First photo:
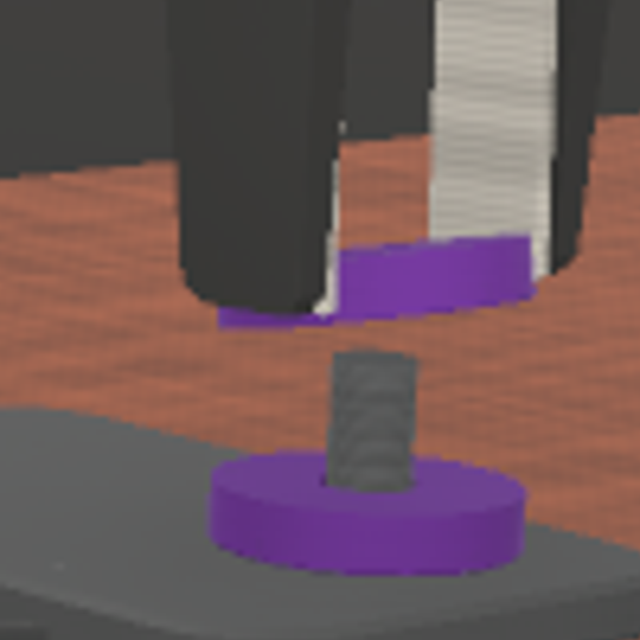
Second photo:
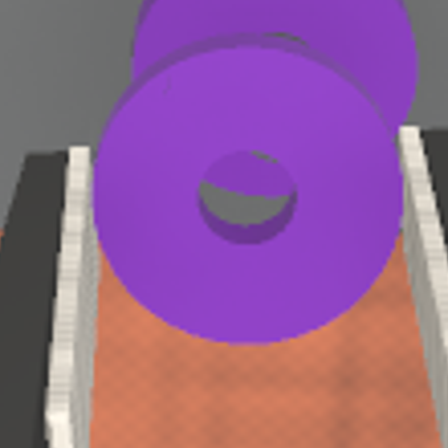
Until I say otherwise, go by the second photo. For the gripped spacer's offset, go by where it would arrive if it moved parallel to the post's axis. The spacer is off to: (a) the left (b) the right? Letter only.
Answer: a
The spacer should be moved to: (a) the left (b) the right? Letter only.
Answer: b
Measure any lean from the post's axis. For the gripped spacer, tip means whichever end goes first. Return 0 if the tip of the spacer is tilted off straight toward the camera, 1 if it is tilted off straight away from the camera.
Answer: 1
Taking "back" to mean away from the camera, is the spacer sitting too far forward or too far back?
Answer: too far back
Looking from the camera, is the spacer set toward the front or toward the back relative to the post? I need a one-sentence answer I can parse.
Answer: It is set toward the back.
